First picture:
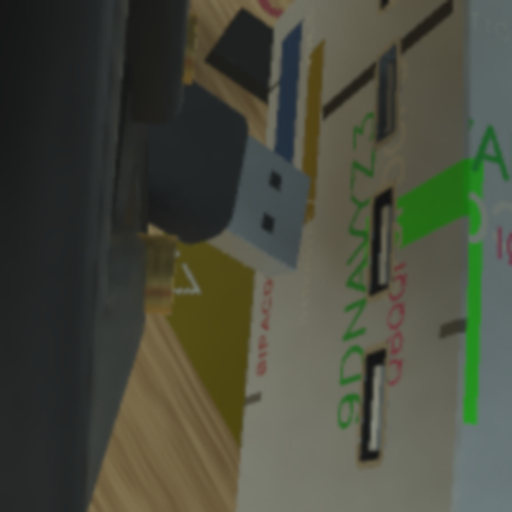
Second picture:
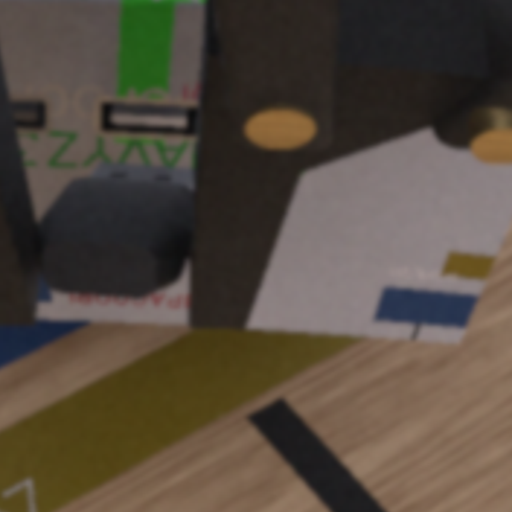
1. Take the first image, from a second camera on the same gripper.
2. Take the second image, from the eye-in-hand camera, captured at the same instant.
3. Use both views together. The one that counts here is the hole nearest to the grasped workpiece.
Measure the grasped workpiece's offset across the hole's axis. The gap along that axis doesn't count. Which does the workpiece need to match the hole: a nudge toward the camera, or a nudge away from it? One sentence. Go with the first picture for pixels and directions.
It needs a nudge toward the camera.
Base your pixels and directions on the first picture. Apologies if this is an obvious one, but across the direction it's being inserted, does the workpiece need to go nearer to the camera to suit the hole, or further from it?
nearer
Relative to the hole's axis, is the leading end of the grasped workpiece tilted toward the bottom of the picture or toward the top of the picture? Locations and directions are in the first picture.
down
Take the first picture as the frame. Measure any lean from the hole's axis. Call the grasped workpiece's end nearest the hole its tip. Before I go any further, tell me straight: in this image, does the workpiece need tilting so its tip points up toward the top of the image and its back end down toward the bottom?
Yes
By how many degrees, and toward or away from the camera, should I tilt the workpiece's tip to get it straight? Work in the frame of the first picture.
21 degrees, toward the camera.
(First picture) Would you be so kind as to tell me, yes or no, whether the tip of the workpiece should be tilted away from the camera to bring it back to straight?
No
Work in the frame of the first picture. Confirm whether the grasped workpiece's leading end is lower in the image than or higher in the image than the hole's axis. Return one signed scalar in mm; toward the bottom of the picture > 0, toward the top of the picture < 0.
1
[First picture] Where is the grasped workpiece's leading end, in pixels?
(290, 227)
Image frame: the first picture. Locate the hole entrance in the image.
(381, 241)
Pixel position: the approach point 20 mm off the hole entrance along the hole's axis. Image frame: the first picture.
(220, 206)
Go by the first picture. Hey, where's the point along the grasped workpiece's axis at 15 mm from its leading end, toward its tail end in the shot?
(197, 167)
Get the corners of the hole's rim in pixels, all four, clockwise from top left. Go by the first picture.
(373, 197), (394, 184), (389, 288), (368, 297)
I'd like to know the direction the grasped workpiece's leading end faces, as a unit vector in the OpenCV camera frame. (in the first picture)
[0.68, 0.31, 0.66]
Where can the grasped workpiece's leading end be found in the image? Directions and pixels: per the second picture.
(147, 181)
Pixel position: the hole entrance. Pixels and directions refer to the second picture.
(149, 118)
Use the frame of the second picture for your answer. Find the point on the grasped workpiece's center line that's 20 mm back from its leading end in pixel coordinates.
(118, 233)
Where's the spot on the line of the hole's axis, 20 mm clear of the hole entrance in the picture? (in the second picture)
(142, 224)
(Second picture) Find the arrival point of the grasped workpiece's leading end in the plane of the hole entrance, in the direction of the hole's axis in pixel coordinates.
(150, 126)
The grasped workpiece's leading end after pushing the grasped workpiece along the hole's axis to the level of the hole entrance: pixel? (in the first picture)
(376, 246)
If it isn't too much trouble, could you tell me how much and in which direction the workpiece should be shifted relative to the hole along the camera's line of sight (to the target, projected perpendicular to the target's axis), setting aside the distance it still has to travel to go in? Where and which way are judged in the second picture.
1 mm toward the camera
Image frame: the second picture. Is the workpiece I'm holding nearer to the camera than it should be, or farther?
It's farther than it should be.
